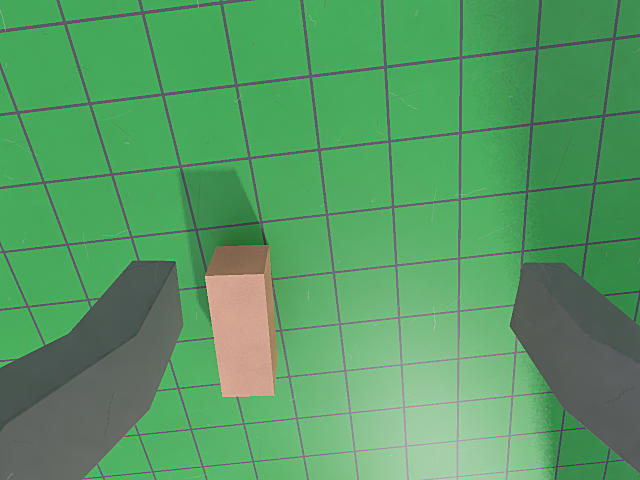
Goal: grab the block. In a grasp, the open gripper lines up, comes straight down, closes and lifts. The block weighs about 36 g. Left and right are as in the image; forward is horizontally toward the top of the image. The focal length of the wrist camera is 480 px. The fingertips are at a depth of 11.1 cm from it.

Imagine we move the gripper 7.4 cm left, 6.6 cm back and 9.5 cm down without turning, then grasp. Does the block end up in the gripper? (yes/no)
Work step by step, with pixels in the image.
Open fingertips: (86, 310) and (255, 310)
Their height above the table: 0.6 cm
Way in: a finger hits the block at (250, 320).
Answer: no

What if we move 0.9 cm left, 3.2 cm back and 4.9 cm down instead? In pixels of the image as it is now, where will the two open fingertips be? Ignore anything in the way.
(198, 300) and (420, 301)

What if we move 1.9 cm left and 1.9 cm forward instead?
(78, 217) and (444, 220)
